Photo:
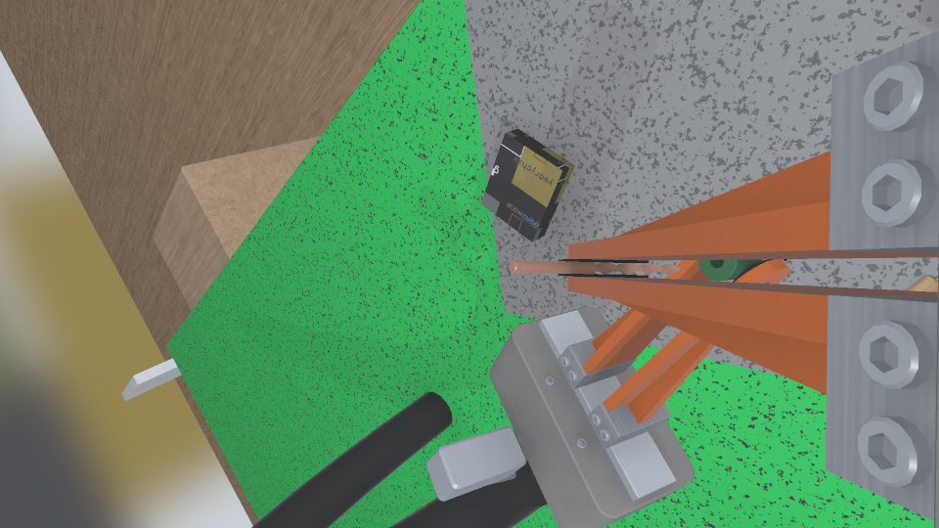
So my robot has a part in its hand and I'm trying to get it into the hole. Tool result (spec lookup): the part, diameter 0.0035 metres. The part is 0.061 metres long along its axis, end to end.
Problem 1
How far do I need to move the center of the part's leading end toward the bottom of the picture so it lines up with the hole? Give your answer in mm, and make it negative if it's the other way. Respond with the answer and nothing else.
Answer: -1.9
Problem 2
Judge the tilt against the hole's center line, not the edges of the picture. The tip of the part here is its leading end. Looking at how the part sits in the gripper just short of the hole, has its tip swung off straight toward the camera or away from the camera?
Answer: Its tip has swung 6° toward the camera.
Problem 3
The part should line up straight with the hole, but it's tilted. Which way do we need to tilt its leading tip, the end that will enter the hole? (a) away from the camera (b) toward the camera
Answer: a
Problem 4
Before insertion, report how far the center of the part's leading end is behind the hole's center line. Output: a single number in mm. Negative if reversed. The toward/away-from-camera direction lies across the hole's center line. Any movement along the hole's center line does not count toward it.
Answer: 1.7
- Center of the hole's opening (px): (716, 260)
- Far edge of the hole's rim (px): (710, 261)
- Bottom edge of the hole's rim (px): (717, 268)
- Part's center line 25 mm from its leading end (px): (616, 268)
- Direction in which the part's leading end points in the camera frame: [0.87, 0.02, 0.49]
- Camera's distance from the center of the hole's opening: 20.2 cm
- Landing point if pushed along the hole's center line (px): (712, 266)
